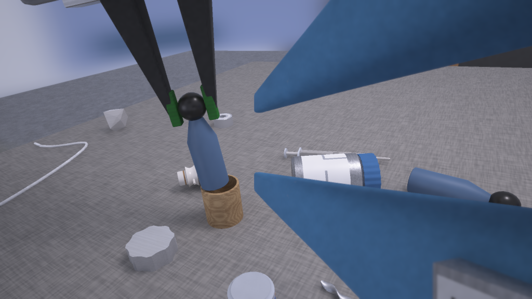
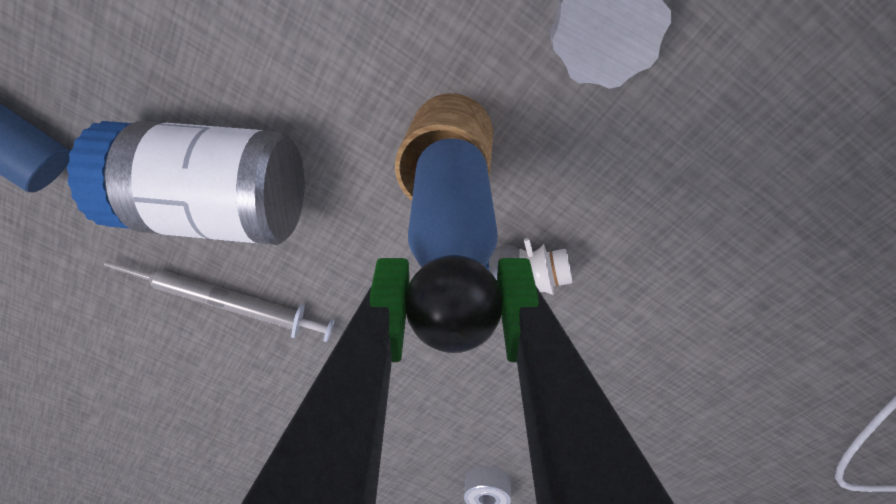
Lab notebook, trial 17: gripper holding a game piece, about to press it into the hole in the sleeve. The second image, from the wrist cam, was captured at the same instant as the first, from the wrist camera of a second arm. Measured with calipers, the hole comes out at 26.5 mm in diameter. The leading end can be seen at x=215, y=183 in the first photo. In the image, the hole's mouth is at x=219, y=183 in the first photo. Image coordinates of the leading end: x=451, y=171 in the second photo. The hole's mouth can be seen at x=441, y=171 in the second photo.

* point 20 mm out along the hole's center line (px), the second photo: x=433, y=202
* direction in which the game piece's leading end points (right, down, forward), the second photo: [0.00, -0.56, 0.83]

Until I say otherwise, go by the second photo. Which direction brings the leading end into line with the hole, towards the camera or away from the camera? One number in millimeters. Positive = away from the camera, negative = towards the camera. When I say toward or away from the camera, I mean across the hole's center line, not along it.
1
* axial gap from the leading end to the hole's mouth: 1 mm
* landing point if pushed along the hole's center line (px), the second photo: x=452, y=170
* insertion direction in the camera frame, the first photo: [0.09, 0.90, 0.44]

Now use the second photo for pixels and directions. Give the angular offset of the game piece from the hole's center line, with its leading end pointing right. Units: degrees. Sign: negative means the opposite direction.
-5.9

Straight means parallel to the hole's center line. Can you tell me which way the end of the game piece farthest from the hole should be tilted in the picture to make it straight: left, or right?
Left
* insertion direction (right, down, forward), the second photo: [0.10, -0.56, 0.82]
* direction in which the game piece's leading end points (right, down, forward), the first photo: [0.19, 0.88, 0.43]
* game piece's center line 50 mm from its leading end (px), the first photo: x=197, y=123
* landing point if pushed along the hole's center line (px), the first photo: x=215, y=184
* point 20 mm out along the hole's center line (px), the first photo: x=215, y=160

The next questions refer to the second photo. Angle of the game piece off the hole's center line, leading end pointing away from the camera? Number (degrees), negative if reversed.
1.4
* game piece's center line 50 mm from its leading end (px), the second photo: x=453, y=267

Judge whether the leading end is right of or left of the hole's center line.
right

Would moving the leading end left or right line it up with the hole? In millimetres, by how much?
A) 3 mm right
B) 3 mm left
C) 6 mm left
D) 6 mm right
B
